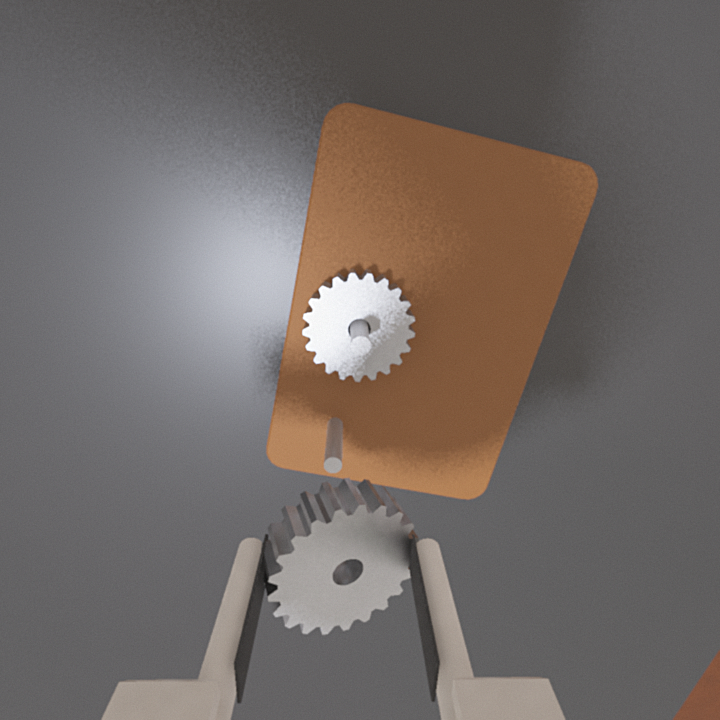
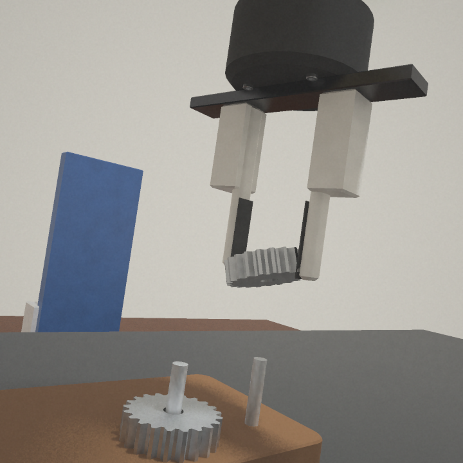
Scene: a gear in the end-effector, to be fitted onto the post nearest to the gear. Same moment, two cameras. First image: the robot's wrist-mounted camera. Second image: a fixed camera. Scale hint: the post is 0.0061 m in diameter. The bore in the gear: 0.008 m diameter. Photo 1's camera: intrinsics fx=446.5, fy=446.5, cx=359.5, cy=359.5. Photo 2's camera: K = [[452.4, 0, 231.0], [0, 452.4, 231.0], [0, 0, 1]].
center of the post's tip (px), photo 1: x=332, y=465
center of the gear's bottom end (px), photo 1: x=334, y=541
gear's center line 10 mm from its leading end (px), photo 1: x=347, y=570
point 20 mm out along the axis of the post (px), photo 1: x=330, y=503
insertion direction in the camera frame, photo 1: [-0.03, -0.34, 0.94]
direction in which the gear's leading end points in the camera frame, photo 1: [-0.35, -0.34, 0.87]
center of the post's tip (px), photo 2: x=260, y=358
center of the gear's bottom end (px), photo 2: x=268, y=280
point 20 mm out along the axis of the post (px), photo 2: x=266, y=314
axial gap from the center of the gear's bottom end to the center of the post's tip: 35 mm
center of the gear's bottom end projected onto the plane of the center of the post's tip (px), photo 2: x=257, y=358
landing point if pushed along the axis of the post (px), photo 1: x=337, y=465

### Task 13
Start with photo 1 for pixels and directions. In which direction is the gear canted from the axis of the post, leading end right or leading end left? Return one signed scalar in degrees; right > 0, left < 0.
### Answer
-19.2

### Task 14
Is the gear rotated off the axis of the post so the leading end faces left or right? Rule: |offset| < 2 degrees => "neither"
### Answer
left
